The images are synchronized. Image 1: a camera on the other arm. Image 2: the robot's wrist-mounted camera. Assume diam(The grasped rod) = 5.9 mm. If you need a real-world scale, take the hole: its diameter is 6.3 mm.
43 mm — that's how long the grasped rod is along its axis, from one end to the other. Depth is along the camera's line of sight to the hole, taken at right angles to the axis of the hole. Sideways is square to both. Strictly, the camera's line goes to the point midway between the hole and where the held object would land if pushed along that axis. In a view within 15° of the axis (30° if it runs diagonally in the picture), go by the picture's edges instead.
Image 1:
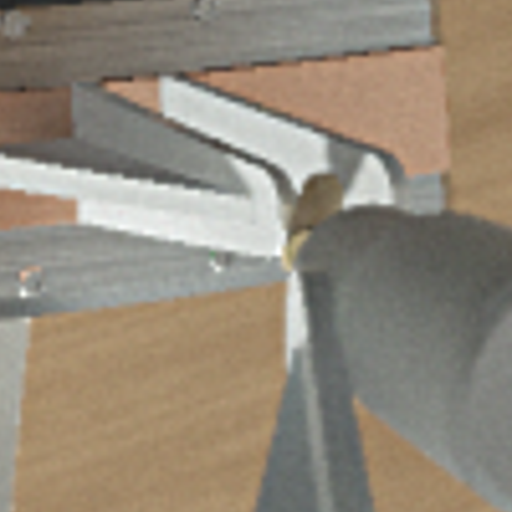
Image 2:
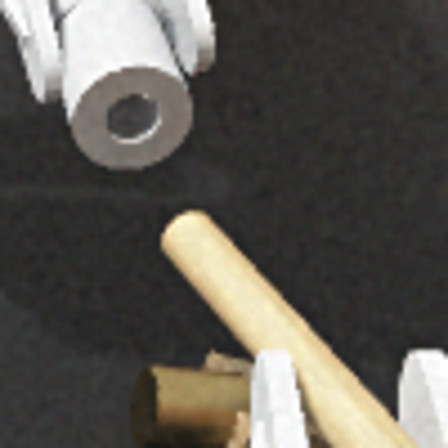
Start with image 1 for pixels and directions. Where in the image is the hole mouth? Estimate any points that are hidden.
(368, 284)
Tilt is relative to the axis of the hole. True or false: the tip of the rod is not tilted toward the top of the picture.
True
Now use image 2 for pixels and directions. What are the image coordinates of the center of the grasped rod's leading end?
(184, 232)
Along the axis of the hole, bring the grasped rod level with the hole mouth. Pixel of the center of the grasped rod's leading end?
(141, 111)
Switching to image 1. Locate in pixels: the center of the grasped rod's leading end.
(309, 254)
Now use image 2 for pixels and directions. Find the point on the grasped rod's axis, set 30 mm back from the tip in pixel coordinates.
(345, 414)
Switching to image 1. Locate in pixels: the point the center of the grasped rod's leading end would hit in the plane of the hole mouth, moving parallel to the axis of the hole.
(380, 292)
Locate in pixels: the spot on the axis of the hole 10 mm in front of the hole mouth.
(336, 267)
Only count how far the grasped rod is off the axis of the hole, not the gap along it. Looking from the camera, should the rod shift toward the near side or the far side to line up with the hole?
Near side
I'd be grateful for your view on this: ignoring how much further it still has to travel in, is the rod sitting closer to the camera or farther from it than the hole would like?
farther
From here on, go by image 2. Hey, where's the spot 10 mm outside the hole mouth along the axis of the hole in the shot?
(148, 166)
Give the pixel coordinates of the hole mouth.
(132, 118)
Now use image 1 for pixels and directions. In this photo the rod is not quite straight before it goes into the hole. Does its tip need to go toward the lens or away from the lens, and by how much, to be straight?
Away from the lens, 14.1°
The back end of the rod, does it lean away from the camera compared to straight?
Yes
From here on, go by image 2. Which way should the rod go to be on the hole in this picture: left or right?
left
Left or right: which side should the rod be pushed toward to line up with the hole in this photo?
left
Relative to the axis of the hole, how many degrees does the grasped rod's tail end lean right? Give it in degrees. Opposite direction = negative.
16.2
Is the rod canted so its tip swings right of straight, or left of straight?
Left
